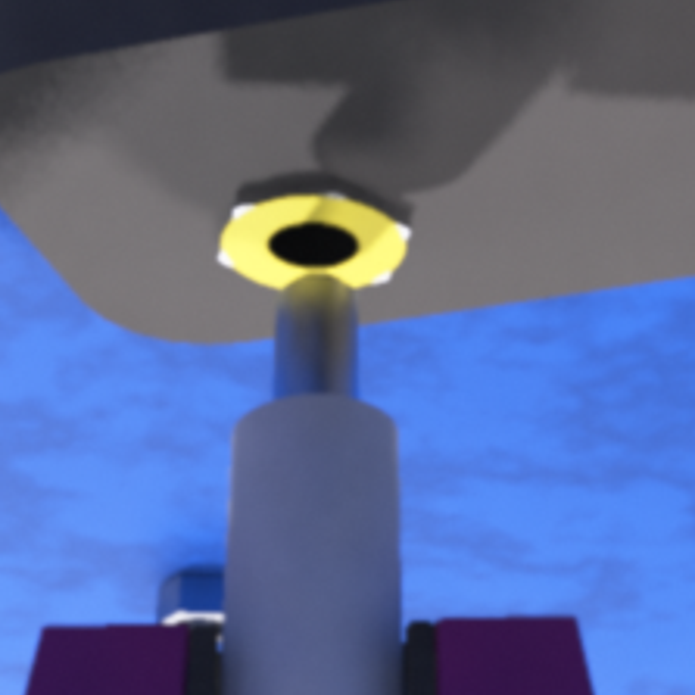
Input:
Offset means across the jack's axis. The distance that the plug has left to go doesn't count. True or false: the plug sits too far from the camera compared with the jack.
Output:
True

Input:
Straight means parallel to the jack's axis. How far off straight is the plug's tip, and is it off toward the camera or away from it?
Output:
3°, away from the camera
